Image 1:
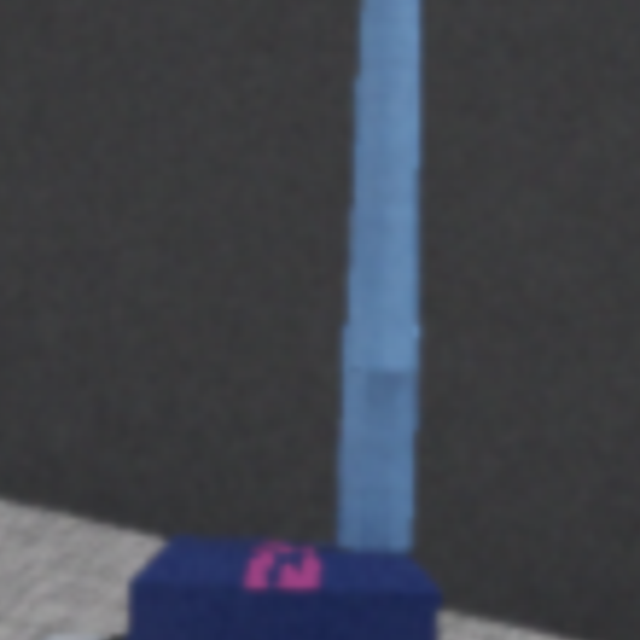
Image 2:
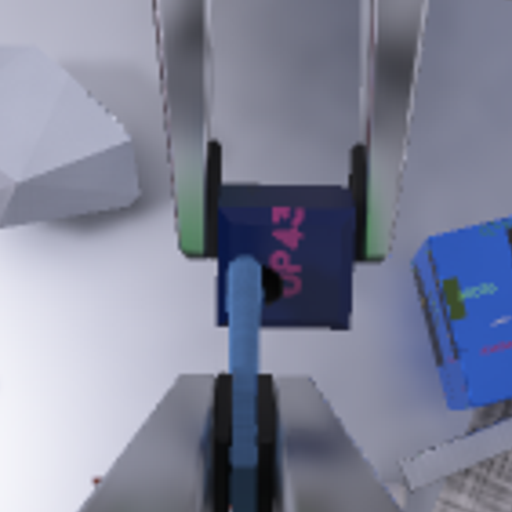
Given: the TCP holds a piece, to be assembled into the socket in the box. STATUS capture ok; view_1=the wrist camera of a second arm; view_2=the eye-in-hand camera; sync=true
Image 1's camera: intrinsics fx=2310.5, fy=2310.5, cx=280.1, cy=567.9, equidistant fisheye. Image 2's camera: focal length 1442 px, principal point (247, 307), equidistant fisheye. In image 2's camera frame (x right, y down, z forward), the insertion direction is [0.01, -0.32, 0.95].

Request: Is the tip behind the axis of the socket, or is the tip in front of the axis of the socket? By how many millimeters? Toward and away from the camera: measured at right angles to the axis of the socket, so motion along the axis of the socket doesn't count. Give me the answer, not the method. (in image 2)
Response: 2.2 mm in front

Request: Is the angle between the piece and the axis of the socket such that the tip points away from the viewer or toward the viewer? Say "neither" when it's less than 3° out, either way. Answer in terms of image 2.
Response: neither

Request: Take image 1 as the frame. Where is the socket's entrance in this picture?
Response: (334, 546)

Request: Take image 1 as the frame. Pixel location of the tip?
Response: (373, 547)

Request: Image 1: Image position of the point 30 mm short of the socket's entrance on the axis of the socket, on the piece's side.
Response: (351, 104)

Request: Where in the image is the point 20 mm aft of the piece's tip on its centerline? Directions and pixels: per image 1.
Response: (383, 247)

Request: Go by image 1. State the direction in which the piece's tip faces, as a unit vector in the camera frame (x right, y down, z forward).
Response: [-0.03, 1.00, 0.07]

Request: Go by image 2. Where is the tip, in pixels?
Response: (244, 271)

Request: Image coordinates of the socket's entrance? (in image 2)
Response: (262, 286)

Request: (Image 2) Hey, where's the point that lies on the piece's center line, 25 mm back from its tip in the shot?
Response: (244, 329)

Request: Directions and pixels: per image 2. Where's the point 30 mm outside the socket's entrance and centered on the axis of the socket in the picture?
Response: (262, 359)

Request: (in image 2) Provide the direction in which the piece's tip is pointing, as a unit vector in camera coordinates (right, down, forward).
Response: [0.00, -0.32, 0.95]

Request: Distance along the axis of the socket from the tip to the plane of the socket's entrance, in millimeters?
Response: 0.2 mm

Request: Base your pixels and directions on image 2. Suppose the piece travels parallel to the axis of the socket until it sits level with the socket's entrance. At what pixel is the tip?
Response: (244, 271)

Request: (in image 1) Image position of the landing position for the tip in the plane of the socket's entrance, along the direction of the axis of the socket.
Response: (373, 550)
